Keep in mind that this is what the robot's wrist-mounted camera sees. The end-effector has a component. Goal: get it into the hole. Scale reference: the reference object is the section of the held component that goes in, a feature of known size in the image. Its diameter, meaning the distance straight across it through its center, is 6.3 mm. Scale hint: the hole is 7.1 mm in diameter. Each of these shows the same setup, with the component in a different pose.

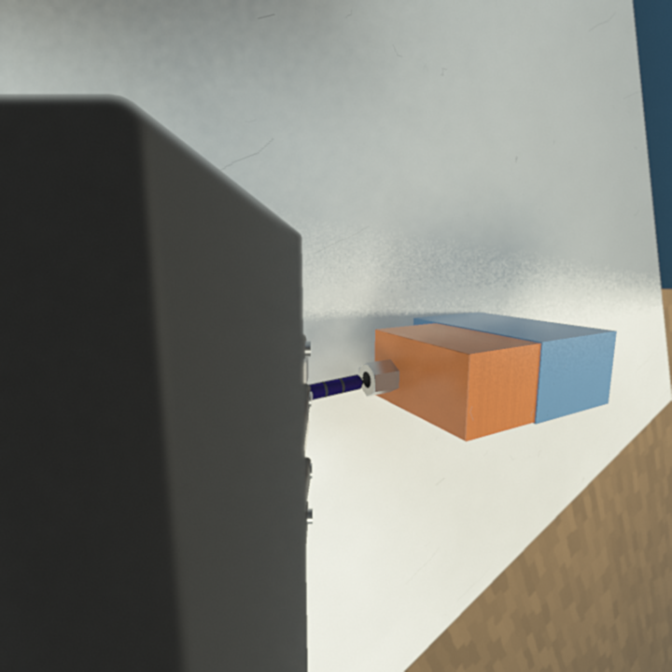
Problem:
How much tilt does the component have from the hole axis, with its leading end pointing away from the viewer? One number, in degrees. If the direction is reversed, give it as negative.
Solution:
-1
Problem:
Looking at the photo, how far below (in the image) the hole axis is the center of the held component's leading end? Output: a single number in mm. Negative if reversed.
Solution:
0
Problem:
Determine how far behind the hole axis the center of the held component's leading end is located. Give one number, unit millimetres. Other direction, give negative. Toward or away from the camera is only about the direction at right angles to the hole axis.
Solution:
-1
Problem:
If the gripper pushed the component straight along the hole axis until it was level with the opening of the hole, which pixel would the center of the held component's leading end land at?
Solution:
x=368, y=380

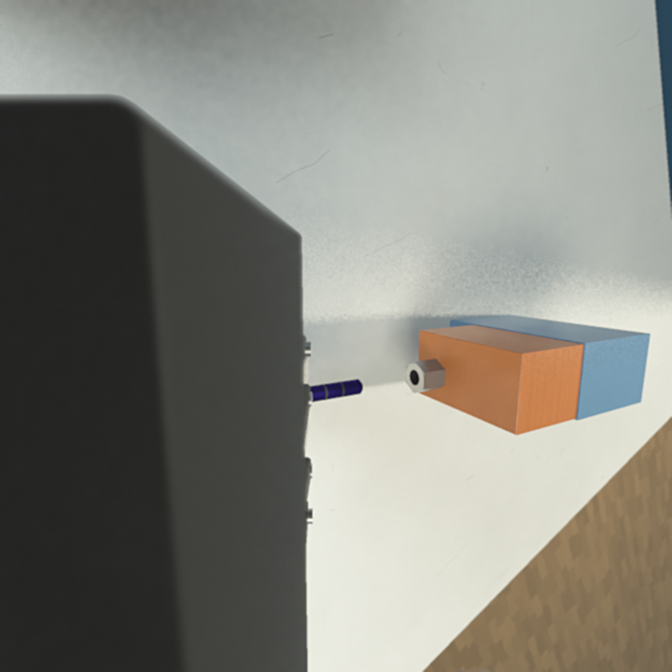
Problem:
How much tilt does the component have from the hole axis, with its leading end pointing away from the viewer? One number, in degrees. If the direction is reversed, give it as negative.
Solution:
0
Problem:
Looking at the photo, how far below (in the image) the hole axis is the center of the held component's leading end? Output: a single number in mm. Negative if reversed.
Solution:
0
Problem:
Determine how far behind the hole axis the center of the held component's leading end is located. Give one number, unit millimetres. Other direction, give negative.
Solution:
0
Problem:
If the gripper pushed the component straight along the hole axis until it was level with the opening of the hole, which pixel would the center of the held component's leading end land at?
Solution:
x=414, y=377

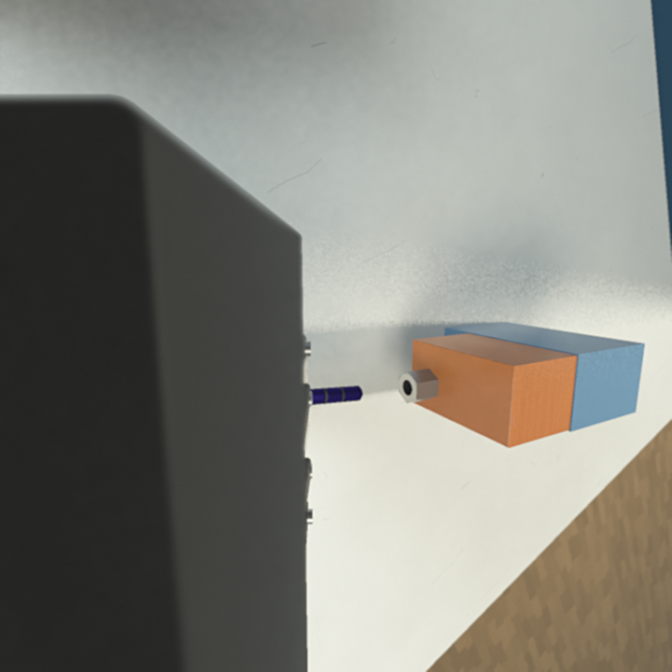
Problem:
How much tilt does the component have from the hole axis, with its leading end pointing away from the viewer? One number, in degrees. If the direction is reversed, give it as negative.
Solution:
1
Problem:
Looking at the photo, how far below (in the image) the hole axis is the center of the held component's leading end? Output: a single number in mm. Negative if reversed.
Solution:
-1
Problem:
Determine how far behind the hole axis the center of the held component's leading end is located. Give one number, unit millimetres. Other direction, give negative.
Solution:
0
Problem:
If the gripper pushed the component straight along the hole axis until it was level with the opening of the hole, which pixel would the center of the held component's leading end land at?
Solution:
x=407, y=385
